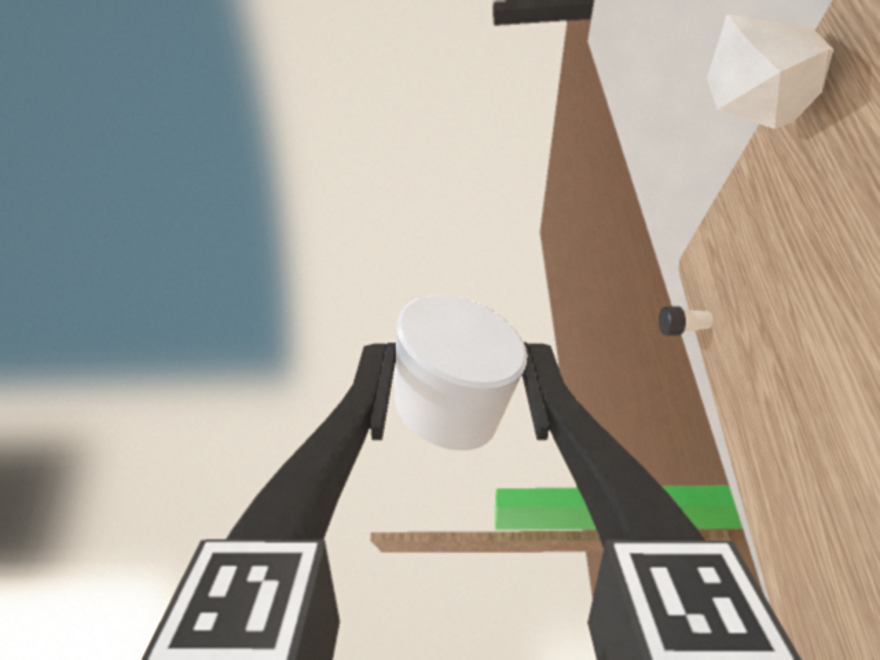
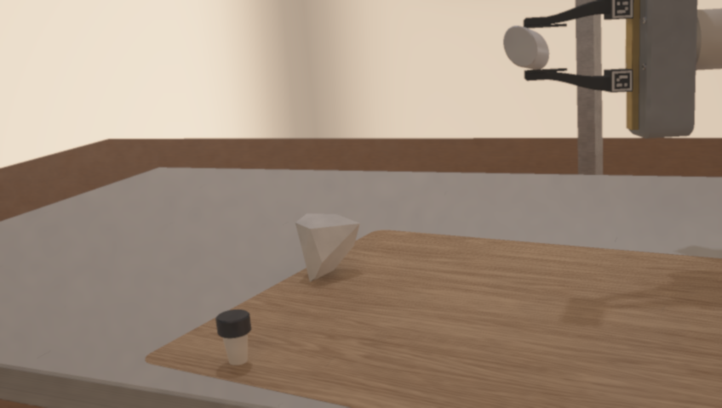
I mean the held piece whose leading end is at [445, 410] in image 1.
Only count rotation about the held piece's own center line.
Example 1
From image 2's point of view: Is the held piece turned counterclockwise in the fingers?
yes

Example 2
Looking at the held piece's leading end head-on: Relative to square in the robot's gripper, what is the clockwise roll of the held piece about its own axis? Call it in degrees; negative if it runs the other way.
-28

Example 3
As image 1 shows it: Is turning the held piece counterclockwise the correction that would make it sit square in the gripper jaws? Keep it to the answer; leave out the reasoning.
yes

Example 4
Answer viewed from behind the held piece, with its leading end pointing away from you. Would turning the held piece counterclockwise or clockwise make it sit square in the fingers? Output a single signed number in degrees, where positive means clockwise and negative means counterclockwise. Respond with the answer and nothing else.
-28
